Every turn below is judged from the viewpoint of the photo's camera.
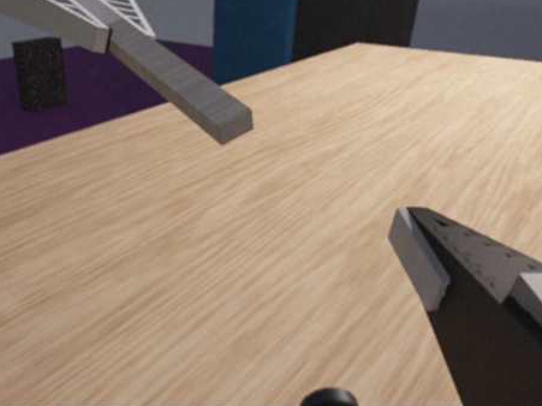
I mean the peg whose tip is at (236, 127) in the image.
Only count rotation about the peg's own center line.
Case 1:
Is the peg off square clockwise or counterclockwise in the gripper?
Counterclockwise
